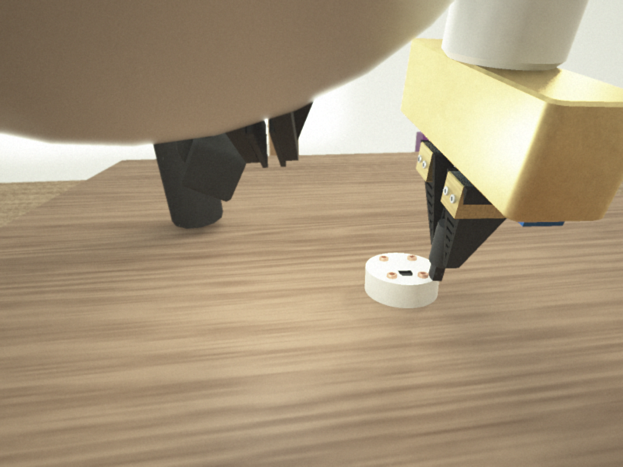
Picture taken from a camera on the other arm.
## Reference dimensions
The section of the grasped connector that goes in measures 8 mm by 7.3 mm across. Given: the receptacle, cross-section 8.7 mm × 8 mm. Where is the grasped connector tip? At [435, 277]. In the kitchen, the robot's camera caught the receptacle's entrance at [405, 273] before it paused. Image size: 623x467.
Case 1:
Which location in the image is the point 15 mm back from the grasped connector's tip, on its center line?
[441, 258]

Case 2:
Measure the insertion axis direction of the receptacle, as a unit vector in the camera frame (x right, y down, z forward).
[0.00, 0.94, 0.35]

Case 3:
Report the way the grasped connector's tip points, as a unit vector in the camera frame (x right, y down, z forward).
[-0.05, 0.84, 0.55]

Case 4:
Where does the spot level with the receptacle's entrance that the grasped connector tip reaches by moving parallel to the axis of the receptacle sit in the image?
[435, 280]

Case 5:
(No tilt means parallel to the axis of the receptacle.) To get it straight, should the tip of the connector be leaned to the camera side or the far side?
Lean it 11.5° to the camera side.

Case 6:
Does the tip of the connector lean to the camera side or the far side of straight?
It leans to the far side, by 11.5°.

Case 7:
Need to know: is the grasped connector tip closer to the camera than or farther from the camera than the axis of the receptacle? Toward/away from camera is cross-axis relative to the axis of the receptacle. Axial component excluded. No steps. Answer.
Closer

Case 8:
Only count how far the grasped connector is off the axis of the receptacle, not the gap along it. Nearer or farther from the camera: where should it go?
farther

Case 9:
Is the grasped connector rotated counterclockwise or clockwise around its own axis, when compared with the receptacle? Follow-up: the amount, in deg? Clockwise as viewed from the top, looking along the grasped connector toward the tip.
Hard to tell from this view: somewhere between 23.0° clockwise and 11.0° counterclockwise. A closer look or another angle would help.

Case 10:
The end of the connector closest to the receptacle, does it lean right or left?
It leans left.

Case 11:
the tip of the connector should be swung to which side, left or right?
right
